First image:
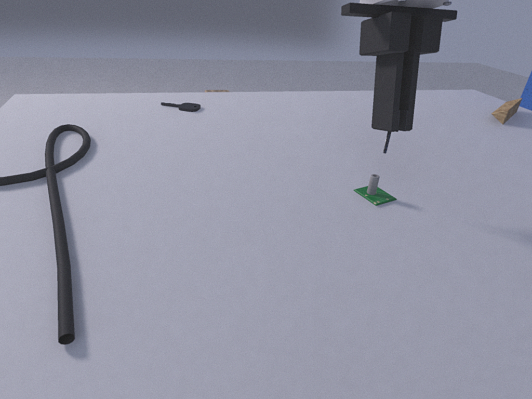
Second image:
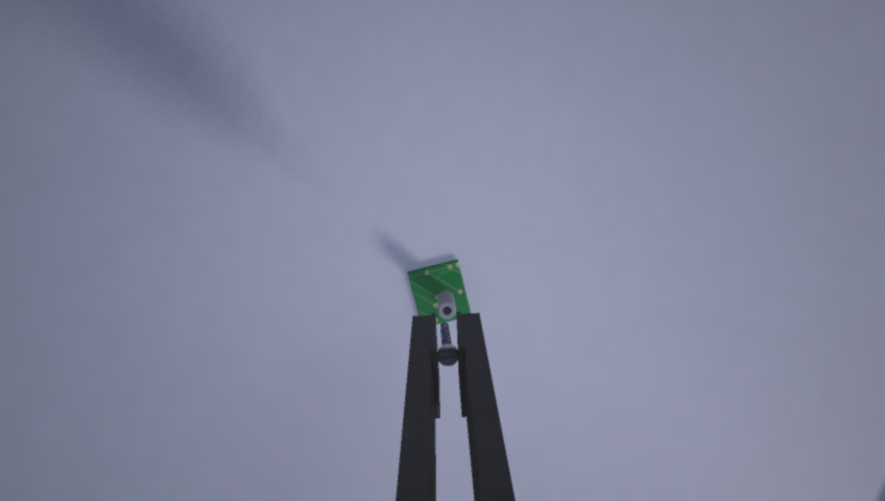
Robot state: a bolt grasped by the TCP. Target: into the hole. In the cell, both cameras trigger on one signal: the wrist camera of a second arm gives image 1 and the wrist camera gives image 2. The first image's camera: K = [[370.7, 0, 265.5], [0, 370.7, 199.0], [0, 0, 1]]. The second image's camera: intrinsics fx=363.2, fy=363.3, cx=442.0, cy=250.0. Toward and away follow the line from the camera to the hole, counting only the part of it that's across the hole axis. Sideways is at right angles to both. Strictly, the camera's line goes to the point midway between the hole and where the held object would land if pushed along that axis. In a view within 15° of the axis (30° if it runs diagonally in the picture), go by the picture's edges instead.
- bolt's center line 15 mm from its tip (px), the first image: (388, 134)
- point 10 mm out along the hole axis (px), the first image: (378, 164)
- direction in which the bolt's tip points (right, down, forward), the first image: [-0.05, 0.85, 0.53]
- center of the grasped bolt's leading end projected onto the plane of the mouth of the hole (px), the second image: (443, 305)
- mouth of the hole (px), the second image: (447, 310)
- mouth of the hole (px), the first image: (375, 175)
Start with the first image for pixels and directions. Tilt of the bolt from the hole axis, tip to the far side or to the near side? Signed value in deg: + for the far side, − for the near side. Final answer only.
1
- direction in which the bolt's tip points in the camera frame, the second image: [-0.04, -0.17, 0.99]
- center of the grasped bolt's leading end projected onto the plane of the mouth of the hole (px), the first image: (378, 177)
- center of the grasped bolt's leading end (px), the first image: (384, 152)
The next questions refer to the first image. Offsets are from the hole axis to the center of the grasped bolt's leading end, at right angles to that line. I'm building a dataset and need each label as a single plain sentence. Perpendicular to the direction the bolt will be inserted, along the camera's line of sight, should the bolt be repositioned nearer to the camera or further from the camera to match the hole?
It should be repositioned further from the camera.
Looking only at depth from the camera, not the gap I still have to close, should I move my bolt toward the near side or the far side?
Toward the far side.
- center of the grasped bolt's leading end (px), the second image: (444, 325)
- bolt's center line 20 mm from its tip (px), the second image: (447, 352)
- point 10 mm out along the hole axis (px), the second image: (448, 320)
